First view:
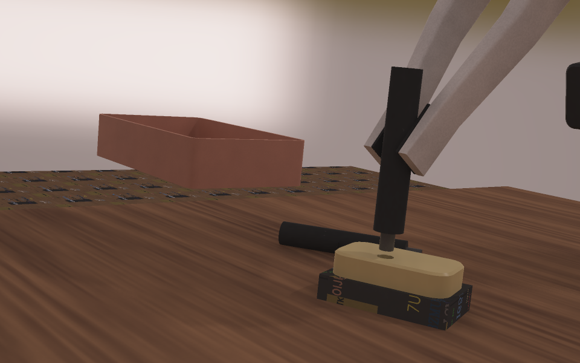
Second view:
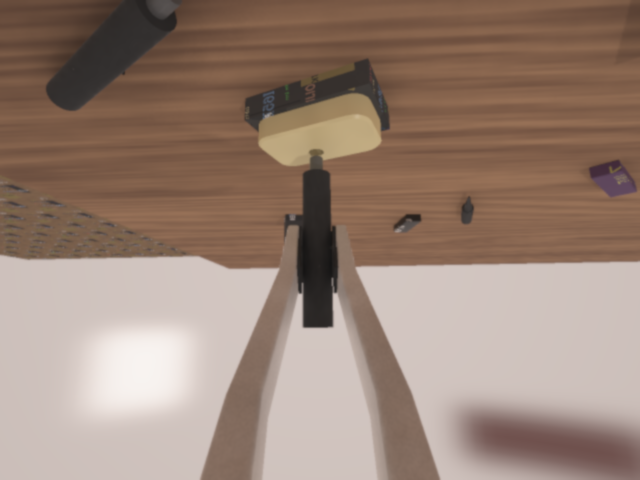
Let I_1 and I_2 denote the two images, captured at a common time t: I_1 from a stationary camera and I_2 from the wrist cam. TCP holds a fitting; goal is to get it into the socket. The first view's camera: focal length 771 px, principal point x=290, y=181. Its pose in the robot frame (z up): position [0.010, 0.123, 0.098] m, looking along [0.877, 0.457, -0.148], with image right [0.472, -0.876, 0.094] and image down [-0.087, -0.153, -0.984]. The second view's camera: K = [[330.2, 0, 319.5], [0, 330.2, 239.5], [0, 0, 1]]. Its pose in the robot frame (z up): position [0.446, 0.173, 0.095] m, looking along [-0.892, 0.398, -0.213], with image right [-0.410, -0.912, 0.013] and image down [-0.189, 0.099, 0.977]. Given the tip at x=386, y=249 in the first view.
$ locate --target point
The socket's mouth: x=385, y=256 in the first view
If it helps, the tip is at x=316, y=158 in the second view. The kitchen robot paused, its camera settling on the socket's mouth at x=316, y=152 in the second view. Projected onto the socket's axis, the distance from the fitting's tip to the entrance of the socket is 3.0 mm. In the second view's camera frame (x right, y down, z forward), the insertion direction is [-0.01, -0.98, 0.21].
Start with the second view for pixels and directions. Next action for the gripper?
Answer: It's lined up and straight, so push it straight in.
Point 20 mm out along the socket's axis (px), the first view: x=390, y=210
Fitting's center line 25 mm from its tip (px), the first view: x=392, y=192
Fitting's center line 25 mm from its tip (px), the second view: x=316, y=209
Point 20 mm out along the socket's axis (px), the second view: x=316, y=192
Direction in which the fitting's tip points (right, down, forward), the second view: [-0.01, -0.98, 0.21]
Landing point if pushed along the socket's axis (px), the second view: x=316, y=152
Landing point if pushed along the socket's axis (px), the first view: x=385, y=256
